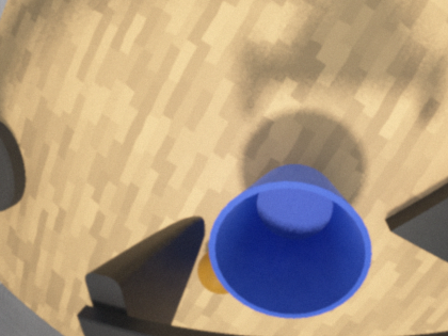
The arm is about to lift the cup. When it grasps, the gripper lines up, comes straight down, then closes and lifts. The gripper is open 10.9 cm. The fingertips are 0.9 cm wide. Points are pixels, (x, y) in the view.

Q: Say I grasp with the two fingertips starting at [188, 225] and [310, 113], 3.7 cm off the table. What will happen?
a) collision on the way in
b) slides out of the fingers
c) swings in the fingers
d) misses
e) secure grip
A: b
